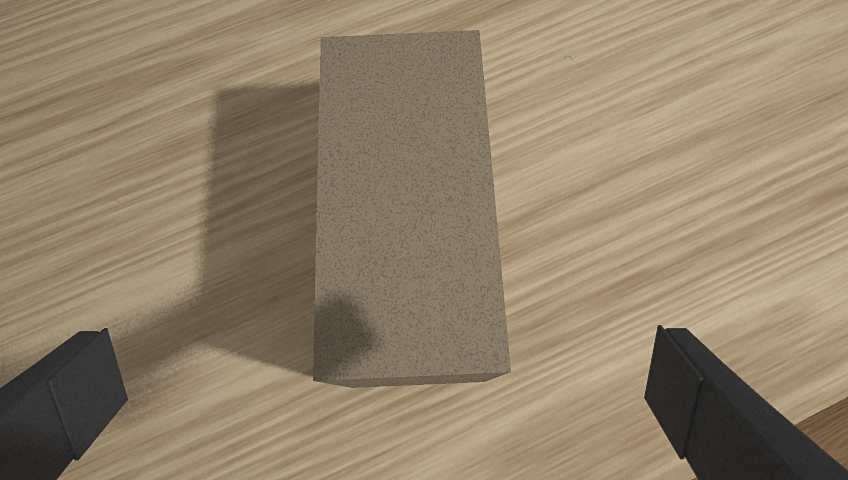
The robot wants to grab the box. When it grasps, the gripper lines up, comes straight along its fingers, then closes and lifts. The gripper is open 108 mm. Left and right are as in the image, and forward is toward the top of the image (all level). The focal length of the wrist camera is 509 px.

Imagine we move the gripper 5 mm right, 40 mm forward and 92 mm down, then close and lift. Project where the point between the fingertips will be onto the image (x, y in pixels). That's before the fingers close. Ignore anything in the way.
[419, 276]

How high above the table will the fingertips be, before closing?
77 mm

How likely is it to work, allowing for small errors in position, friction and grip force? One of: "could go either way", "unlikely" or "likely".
likely

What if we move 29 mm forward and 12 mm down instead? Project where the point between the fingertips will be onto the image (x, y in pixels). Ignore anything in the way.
[390, 243]

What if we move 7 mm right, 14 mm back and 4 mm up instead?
[418, 436]

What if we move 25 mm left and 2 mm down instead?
[264, 364]

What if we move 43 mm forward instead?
[387, 171]

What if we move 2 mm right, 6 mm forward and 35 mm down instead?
[402, 348]

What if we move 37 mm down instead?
[395, 373]

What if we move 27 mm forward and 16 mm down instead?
[391, 257]

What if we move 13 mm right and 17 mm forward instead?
[445, 280]
